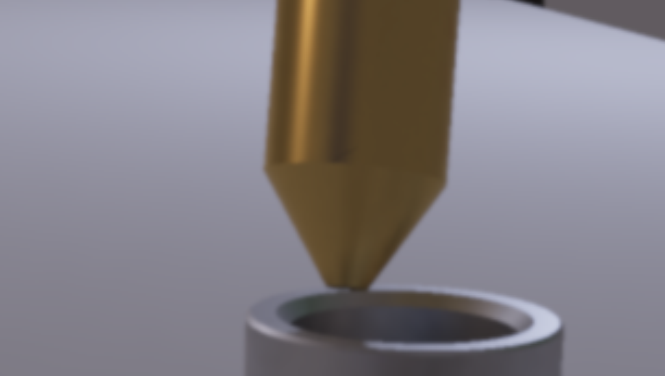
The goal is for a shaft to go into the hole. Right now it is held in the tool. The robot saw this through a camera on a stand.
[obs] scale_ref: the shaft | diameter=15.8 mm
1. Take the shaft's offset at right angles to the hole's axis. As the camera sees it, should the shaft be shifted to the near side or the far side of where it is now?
the far side

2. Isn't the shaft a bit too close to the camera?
Yes

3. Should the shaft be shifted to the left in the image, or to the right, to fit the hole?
It should be shifted to the right.

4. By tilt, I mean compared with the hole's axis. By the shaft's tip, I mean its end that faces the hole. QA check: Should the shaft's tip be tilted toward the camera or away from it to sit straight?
The tip should be tilted 17° away from the camera.

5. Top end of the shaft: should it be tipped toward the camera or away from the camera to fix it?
toward

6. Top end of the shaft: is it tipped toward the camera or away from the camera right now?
away

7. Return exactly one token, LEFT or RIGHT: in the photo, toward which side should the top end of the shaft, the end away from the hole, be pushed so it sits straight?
LEFT

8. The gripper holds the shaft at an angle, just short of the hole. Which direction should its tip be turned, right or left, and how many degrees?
Right, 2 degrees

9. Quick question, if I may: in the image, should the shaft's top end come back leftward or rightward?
It should come back 2° leftward.
